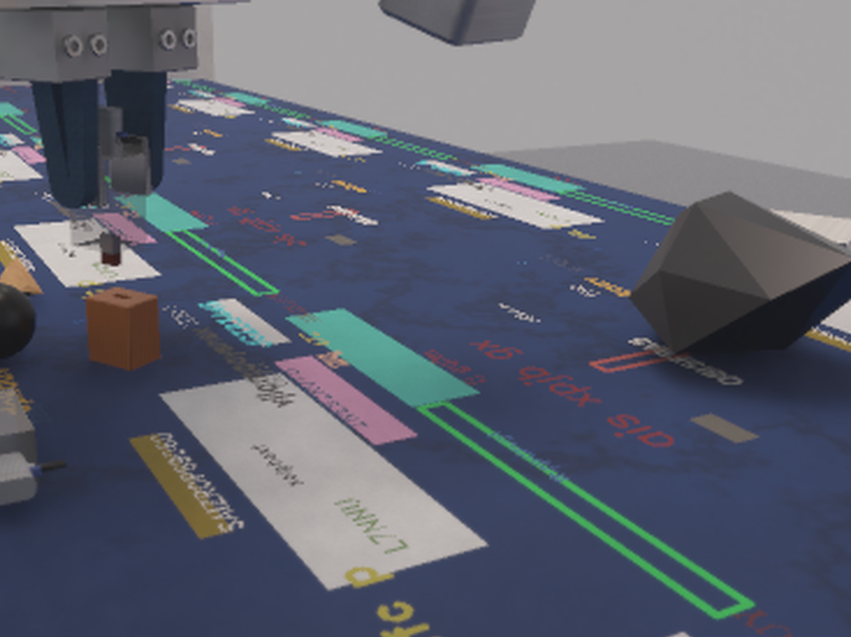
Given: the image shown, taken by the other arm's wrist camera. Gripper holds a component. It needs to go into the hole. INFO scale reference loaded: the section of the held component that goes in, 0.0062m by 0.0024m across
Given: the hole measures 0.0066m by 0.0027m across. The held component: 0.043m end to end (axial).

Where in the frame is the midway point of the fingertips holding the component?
(109, 198)

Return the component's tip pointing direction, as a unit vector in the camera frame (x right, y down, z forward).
[-0.03, 0.95, 0.30]

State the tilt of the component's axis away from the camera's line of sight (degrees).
74°

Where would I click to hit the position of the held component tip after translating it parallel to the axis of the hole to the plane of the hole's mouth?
(112, 299)

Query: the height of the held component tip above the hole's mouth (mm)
10 mm

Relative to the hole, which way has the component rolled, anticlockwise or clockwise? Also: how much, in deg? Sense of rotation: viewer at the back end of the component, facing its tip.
Can't tell exactly from this view: somewhere between 17° clockwise and 30° anticlockwise. I'd look again from closer, or from another side.

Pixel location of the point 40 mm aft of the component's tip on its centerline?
(104, 119)

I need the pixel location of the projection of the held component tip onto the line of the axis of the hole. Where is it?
(119, 262)

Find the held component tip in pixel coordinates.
(110, 264)

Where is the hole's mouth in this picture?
(121, 296)

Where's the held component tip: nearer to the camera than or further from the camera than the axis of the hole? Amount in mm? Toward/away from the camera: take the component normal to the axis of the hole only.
Can't tell exactly from this view: somewhere between 4 mm nearer and 6 mm further. A closer look or another angle would help.

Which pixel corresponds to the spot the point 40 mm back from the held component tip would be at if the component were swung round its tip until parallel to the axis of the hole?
(101, 119)
